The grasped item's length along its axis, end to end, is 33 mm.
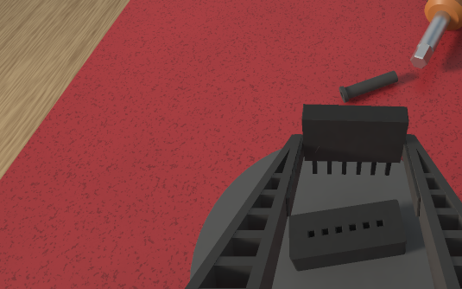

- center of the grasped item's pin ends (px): (351, 172)
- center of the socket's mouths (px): (345, 228)
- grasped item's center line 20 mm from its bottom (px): (353, 138)
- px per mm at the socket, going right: 2.7
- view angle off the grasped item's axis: 32°
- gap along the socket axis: 18 mm
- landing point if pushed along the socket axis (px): (354, 196)
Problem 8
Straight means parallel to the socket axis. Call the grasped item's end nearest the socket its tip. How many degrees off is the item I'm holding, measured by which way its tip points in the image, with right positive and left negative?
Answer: -7°
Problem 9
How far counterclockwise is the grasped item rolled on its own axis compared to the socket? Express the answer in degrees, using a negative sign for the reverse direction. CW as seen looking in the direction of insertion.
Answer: -7
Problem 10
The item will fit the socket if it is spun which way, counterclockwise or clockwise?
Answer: counterclockwise
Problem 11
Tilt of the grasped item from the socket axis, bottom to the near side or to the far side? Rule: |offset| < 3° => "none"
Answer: none
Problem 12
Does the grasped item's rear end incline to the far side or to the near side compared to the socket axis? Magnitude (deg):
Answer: far side, 1°
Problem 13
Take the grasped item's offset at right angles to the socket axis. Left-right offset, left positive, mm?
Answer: -5 mm
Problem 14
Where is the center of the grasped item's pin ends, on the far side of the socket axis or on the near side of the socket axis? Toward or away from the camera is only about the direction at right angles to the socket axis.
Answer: far side
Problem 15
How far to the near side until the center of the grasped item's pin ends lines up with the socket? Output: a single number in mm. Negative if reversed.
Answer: 12
